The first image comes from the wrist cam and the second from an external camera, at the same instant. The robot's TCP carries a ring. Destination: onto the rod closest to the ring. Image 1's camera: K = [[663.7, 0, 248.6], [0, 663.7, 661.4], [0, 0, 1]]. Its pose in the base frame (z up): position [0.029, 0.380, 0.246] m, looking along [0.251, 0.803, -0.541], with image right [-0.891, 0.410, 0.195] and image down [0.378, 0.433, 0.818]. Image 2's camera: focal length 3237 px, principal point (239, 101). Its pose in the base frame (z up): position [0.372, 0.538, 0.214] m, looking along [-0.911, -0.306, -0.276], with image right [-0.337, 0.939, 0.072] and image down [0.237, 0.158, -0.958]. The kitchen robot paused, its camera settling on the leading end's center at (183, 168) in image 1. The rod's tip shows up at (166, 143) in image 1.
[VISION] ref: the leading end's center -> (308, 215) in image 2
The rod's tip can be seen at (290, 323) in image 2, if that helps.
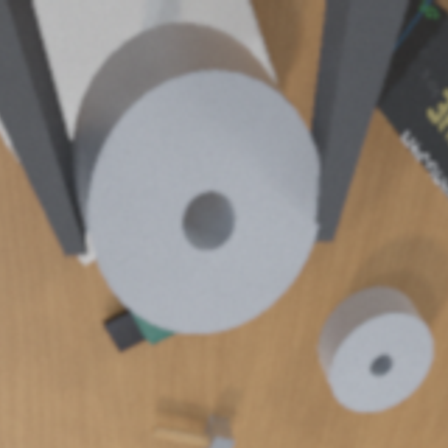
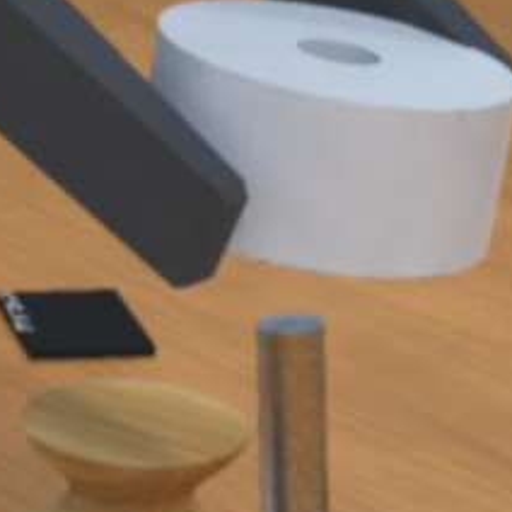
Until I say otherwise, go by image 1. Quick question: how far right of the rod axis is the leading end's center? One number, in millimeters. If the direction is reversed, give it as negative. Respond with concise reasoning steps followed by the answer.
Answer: Leading end at (183, 168), rod at (166, 143)
Gap along the axis ≈ 12.5 mm
Pushed straight on, it lands at (178, 149)
Its miss has a component of 11.4 px right
Scale that way ≈ 5.02 px/mm
Offset = 11.4 / 5.02 = 2.3 mm
=> 2.3
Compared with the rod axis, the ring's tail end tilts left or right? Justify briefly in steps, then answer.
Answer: Leading end at (183, 168)
10 mm back along its center line: (196, 194)
If it were straight, that would be at (188, 185)
The difference has a component of 7.1 px right
At about 5.54 px/mm, that's 7.1 / 5.54 = 1.3 mm
Its tail end leans asin(1.3 / 10) = 7° that way, so its leading end points left
=> Right
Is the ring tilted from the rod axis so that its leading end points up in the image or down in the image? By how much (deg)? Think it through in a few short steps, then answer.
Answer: Leading end at (183, 168)
10 mm back along its center line: (196, 194)
If it were straight, that would be at (188, 185)
The difference has a component of 10.2 px down in the image
At about 6.57 px/mm, that's 10.2 / 6.57 = 1.6 mm
Its tail end leans asin(1.6 / 10) = 9° that way, so its leading end points up in the image
=> Up, 9°
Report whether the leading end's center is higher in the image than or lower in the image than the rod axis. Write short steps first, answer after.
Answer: Leading end at (183, 168), rod at (166, 143)
Gap along the axis ≈ 12.5 mm
Pushed straight on, it lands at (178, 149)
Its miss has a component of 6.2 px down in the image
Scale that way ≈ 6.2 px/mm
Offset = 6.2 / 6.2 = 1.0 mm
=> Lower
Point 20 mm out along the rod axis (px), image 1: (174, 174)
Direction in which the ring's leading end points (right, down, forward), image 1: [-0.27, -0.84, 0.48]
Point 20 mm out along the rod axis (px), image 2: (286, 154)
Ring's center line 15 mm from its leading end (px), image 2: (331, 89)
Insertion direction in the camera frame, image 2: [0.03, 0.97, 0.24]
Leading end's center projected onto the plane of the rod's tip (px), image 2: (310, 320)
